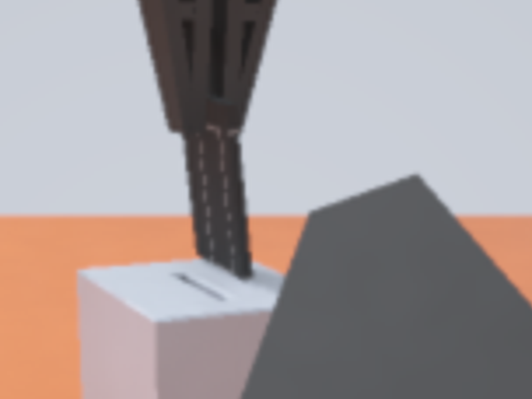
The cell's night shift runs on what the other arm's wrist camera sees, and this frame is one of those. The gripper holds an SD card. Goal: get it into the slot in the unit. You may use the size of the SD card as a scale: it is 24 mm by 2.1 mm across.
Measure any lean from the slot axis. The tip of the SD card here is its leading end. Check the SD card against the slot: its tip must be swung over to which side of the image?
Left

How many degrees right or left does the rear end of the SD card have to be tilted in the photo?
5° right.

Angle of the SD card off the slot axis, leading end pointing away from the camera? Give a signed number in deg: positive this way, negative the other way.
4

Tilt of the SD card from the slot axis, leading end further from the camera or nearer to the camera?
further

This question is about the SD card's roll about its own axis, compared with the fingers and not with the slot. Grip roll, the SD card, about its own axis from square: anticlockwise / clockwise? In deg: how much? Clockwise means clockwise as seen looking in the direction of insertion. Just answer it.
0 deg

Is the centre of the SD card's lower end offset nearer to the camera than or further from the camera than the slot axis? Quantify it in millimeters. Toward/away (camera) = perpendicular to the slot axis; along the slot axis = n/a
Can't tell exactly from this view: somewhere between 9 mm further and 22 mm further. A closer look or another angle would help.
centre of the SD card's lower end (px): (223, 267)
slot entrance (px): (202, 285)
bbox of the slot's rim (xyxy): [173, 272, 234, 299]
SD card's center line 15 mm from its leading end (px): (215, 189)
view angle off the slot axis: 78 deg
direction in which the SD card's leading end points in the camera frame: [0.11, 0.93, 0.34]
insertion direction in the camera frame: [0.01, 0.96, 0.27]

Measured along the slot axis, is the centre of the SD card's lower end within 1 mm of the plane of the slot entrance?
yes
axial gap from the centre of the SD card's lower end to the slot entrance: 1 mm
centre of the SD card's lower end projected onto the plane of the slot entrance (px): (223, 270)
